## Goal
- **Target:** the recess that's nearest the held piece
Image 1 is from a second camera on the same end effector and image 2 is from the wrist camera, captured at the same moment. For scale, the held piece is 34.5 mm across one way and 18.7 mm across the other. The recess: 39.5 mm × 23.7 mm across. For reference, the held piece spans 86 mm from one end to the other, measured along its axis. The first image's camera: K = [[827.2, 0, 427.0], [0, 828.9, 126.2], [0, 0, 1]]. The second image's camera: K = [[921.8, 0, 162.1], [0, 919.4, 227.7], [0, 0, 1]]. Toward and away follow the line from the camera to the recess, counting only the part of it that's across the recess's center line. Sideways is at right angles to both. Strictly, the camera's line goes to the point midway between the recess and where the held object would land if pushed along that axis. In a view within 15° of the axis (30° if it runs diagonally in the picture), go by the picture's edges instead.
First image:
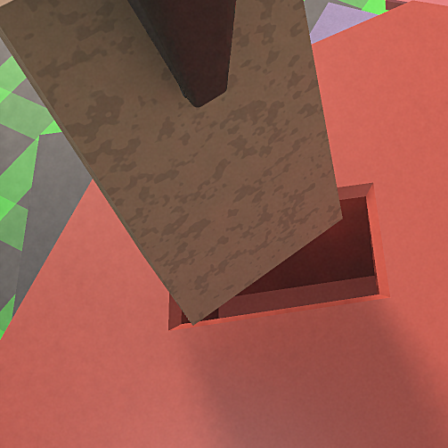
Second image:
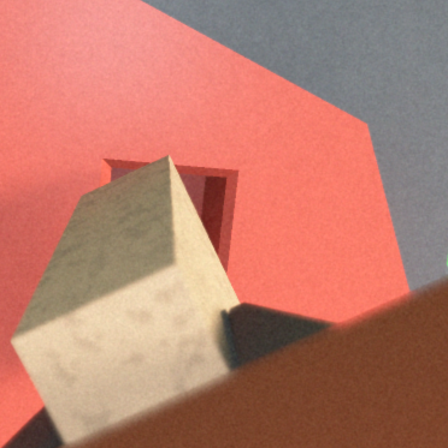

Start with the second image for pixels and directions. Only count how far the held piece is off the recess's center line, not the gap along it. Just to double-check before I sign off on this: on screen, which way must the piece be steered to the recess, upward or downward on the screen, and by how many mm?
Downward, 5 mm
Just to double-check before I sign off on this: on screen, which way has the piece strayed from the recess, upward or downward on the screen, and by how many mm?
Upward, 5 mm
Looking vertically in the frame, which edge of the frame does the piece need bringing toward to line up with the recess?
The bottom edge
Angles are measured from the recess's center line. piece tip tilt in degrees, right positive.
3
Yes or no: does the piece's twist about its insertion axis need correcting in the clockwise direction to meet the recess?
Yes
